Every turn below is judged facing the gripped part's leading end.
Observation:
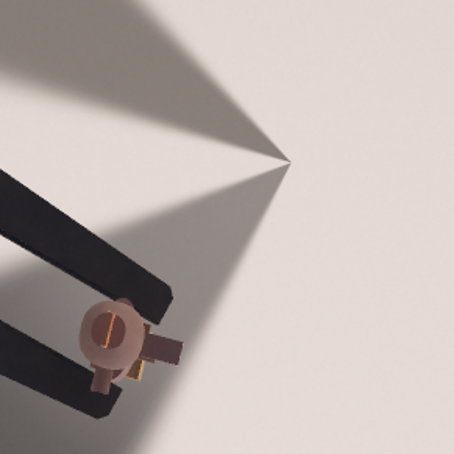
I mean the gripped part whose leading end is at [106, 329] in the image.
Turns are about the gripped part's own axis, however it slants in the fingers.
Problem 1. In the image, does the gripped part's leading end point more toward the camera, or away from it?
Toward
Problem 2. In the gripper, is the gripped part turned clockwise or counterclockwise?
Counterclockwise
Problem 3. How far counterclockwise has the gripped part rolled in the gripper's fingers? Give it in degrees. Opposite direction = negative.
15
